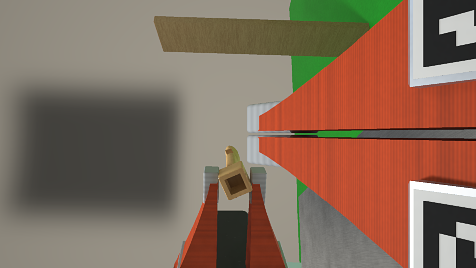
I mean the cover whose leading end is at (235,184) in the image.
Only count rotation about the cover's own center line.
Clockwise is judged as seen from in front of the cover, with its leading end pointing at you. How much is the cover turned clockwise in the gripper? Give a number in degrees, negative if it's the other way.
-25
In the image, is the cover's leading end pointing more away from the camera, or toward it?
toward
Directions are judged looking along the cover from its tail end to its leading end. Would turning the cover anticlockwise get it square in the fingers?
yes
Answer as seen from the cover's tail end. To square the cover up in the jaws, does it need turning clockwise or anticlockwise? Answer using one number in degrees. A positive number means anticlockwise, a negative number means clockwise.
25
